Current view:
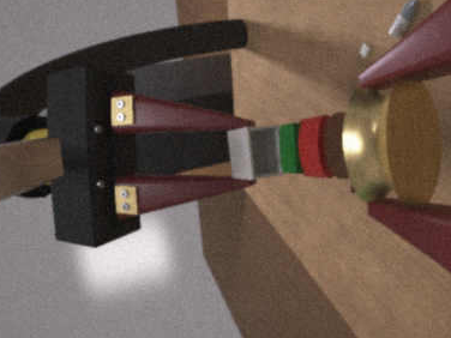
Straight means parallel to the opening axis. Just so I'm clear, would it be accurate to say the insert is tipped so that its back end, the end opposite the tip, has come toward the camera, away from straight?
Yes
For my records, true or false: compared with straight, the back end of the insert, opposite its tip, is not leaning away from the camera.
True
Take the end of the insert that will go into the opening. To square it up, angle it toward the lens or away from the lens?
Toward the lens
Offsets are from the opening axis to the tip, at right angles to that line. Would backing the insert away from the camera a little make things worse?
Yes
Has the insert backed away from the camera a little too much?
Yes
